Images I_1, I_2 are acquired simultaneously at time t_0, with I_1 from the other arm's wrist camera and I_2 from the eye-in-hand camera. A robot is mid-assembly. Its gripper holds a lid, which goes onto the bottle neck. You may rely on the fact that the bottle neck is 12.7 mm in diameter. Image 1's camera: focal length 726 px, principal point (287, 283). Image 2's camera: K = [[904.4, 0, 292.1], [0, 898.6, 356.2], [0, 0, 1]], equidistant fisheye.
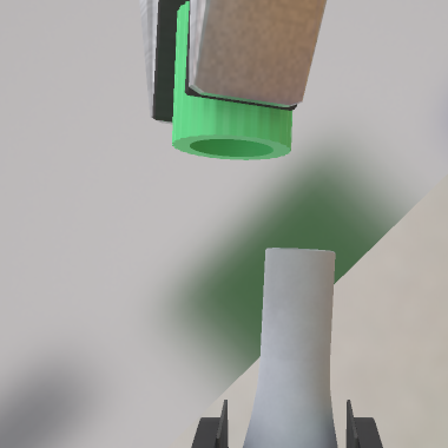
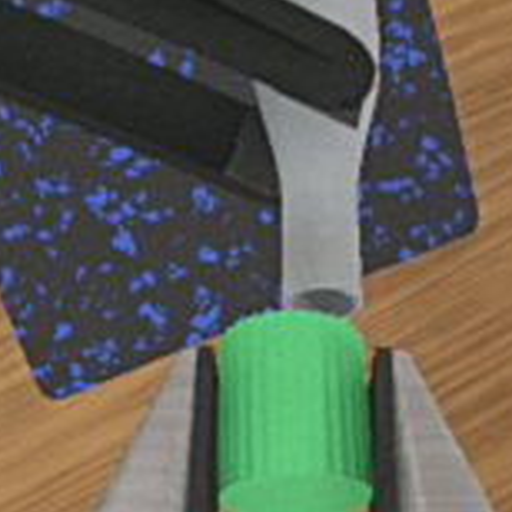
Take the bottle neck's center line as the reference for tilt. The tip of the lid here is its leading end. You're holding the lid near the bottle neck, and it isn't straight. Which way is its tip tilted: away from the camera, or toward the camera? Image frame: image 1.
toward

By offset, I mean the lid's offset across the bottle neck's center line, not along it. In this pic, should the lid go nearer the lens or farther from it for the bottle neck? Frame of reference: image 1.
Farther

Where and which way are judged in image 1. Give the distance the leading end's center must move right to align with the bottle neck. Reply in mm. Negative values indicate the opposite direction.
13

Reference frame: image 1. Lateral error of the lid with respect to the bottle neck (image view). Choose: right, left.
Left

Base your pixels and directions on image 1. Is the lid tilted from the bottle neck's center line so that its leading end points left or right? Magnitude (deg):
1° right
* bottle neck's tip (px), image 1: (300, 250)
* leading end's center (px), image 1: (231, 148)
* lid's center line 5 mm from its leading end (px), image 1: (233, 118)
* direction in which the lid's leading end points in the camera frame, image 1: [-0.04, 1.00, -0.02]
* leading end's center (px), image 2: (290, 347)
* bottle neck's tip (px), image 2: (322, 305)
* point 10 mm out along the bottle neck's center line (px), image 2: (323, 361)
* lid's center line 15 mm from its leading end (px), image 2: (293, 449)
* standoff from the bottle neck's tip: 16 mm
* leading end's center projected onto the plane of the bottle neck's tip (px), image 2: (289, 250)
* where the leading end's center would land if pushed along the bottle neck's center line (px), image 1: (227, 243)
